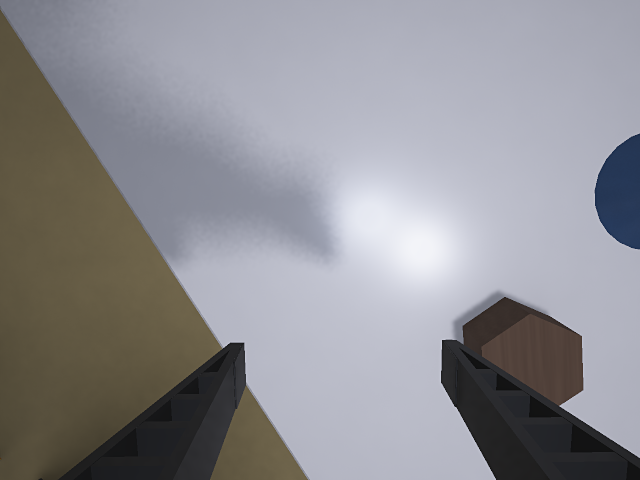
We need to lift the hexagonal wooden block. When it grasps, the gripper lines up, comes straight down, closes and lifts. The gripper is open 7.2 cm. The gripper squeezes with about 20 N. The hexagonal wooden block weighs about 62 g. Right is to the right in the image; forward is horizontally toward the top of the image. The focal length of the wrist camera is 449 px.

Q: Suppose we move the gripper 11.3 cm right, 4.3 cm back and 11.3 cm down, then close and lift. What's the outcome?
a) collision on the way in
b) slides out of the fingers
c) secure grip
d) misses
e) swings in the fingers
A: c
